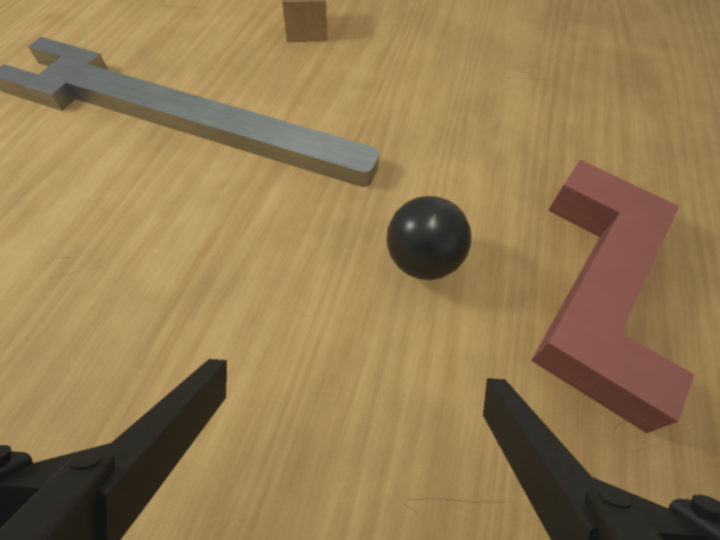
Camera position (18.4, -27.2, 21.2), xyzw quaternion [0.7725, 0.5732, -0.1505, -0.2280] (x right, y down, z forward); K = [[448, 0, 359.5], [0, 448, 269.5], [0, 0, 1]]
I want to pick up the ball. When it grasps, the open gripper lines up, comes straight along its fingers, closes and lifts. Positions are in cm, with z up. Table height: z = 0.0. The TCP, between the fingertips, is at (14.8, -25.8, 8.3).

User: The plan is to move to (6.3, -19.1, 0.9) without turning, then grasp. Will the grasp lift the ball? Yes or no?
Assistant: Yes

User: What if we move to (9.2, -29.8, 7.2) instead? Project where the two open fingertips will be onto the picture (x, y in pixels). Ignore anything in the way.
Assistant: (97, 276) and (307, 290)
